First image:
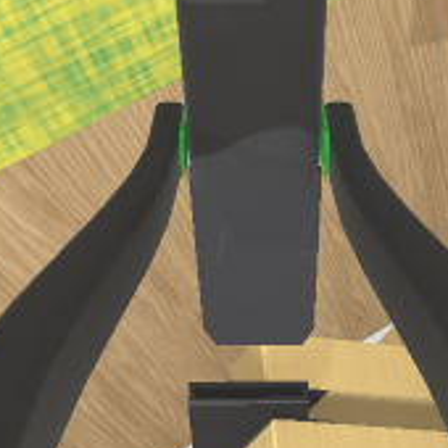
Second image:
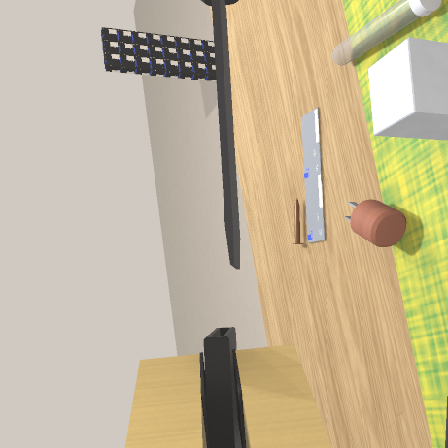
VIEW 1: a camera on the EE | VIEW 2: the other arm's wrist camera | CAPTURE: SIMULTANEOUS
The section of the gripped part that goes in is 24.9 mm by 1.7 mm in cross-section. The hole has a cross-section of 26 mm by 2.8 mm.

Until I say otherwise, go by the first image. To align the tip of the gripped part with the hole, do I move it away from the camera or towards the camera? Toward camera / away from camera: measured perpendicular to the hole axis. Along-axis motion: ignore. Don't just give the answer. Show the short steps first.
The first image: leading end at (258, 343), hole at (248, 391)
The second image: leading end at (235, 266), hole at (221, 331)
Let g be the gap along the axis, d the offset away from the first image's camera, and s the offset to the right in the first image
s ≈ 2.6 mm
In the first image it looks 10.0 mm out along the axis: 0.42 g + 0.91 d - 0.01 s = 10.0
In the second image it looks 14.6 mm out along the axis: 1.0 g - 0.01 d - 0.08 s = 14.6
Solving: g = 14.8 mm, d = 4.2 mm
Answer: towards
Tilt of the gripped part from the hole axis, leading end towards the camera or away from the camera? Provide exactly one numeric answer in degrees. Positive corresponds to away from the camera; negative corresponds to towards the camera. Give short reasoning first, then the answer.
If it were straight, the gripped part would be seen about 27° from end-on
It's seen about 27° from end-on
Its rear end leans 27 - 27 = 0°
Answer: 0
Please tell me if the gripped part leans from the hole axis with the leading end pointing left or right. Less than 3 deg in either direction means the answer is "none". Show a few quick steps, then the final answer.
Leading end at (258, 343)
50 mm back along its center line: (256, 218)
If it were straight, that would be at (258, 216)
The difference has a component of 2.3 px left
At about 5.07 px/mm, that's 2.3 / 5.07 = 0.5 mm
Its rear end leans asin(0.5 / 50) = 1° that way, so its leading end points right
Answer: none
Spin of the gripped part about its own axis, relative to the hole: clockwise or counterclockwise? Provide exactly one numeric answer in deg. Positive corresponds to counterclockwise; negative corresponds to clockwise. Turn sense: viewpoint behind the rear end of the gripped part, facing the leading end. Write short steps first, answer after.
Across its leading end, its midline runs from (215, 342) to (302, 343)
Matched to the hole, that would run from (215, 343) to (302, 342)
So it's rolled about 1° clockwise
Answer: -1
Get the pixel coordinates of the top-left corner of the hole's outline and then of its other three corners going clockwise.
(193, 386), (302, 384), (303, 396), (193, 398)
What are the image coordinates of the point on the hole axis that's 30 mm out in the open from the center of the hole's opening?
(247, 327)
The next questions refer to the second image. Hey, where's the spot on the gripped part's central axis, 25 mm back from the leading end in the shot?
(228, 157)
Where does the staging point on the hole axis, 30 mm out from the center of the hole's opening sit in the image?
(214, 203)
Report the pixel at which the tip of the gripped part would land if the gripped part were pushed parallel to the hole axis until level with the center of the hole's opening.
(238, 331)
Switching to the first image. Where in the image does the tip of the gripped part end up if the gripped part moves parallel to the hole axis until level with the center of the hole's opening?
(259, 373)
